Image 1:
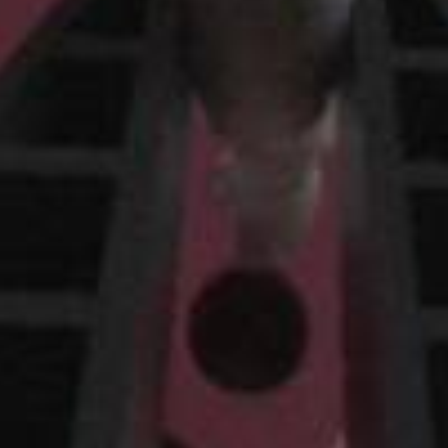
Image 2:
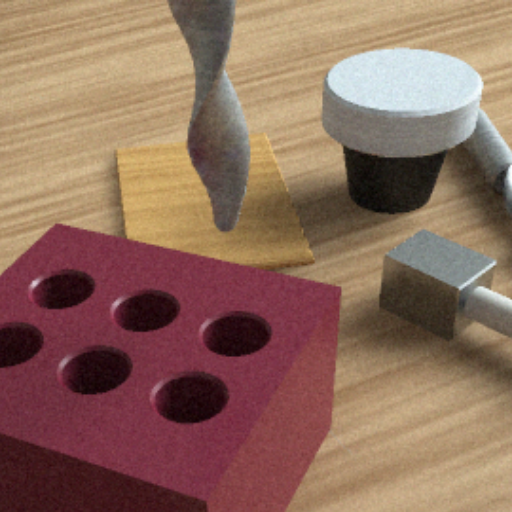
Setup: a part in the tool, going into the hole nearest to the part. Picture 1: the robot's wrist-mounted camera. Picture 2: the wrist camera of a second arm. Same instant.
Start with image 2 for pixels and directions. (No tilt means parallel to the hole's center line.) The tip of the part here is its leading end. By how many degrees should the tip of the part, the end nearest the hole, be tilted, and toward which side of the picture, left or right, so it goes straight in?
4° to the left
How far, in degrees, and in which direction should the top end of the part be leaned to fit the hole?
4° to the right
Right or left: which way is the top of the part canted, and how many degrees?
Left, 4 degrees
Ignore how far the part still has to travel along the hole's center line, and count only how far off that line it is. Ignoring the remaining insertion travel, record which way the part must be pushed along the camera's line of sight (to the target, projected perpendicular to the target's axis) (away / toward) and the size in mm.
Toward, 5 mm
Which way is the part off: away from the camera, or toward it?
away
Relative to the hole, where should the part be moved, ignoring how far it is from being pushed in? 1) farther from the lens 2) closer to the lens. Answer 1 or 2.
2
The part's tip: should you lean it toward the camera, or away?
toward
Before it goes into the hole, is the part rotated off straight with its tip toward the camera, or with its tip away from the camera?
It's rotated with its tip away from the camera.
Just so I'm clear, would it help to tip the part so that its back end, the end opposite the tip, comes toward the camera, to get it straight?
No
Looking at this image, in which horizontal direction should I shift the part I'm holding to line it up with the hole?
To the right.
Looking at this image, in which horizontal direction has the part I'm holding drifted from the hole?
To the left.
